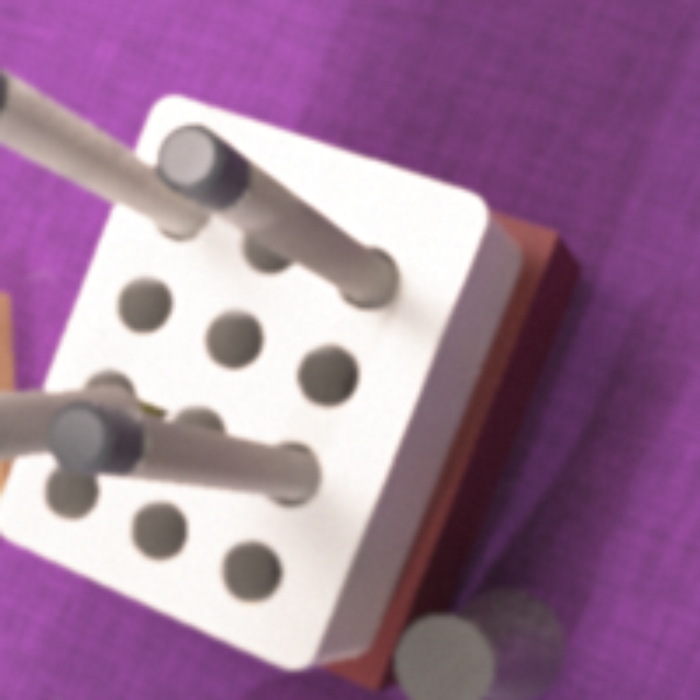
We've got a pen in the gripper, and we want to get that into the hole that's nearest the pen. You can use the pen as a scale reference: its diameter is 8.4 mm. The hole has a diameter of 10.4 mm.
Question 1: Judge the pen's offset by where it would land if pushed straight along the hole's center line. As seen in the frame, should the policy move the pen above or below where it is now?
Below
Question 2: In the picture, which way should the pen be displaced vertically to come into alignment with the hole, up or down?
Down
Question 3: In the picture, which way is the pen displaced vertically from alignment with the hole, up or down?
Up
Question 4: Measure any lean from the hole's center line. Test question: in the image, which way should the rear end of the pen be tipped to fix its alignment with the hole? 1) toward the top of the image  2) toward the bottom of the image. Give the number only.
1
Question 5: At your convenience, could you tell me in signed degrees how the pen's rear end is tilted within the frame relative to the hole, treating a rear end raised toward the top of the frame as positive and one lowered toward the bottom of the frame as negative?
-7°
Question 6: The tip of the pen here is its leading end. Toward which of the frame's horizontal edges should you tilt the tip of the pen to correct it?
Toward the bottom edge
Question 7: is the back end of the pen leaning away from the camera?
yes
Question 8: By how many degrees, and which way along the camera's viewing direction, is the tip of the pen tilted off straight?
2° toward the camera
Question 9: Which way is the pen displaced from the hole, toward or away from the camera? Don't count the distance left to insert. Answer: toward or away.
toward
